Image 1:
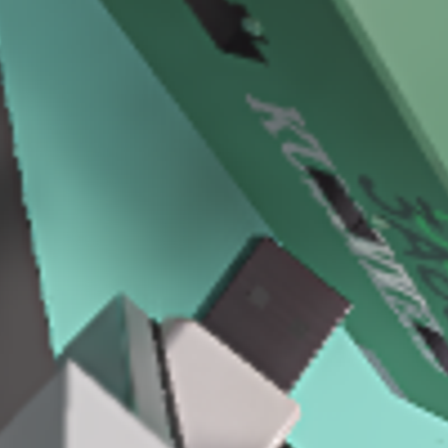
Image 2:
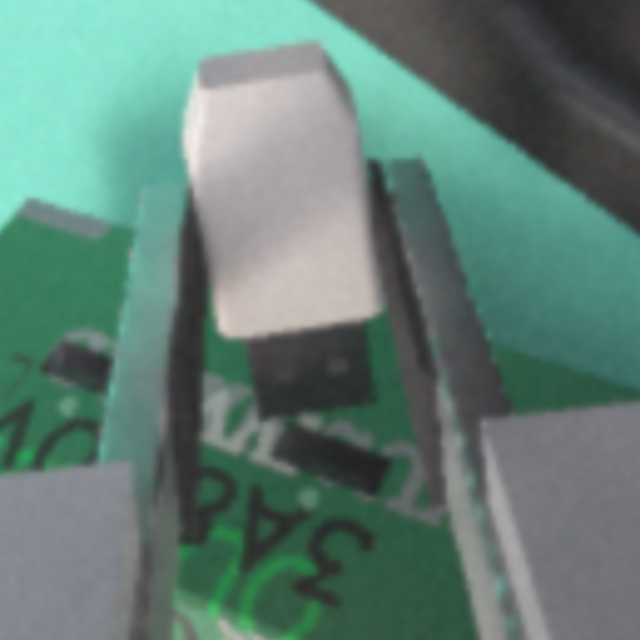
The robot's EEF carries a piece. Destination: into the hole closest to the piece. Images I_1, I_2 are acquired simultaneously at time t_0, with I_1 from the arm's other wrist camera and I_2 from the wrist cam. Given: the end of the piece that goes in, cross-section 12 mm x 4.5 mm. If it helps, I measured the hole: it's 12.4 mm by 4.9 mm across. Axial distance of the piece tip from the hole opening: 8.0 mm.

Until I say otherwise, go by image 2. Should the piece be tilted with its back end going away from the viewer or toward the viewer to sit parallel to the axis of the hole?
Toward

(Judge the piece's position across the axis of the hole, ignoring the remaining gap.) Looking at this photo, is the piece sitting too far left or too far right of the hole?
It's sitting too far left.

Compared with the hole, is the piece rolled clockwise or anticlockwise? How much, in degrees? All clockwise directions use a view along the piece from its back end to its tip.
Anticlockwise, 31°

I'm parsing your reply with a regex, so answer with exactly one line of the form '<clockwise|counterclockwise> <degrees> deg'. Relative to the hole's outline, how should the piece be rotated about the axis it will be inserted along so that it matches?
clockwise 31 deg

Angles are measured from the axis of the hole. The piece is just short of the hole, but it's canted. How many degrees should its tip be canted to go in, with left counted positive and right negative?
+3°

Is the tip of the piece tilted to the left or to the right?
The tip is tilted to the right.

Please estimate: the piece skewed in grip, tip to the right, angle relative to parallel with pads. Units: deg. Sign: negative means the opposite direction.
4

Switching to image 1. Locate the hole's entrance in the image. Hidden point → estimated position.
(343, 205)

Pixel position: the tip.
(302, 268)

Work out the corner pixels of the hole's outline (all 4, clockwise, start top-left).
(302, 163), (336, 175), (384, 247), (350, 233)

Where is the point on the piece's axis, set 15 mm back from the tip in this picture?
(218, 384)

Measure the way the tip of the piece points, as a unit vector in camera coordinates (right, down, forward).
[0.61, -0.78, 0.14]

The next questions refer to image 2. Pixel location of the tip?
(316, 396)

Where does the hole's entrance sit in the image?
(330, 458)

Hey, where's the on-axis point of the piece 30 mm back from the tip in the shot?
(276, 152)

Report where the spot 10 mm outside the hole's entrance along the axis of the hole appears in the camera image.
(323, 384)

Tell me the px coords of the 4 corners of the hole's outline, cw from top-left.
(288, 420), (395, 459), (376, 499), (267, 457)

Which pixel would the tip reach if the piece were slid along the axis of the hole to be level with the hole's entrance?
(322, 455)

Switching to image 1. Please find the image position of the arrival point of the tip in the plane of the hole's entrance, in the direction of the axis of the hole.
(347, 211)

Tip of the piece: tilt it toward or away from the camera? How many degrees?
Away, 3°

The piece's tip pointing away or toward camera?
toward
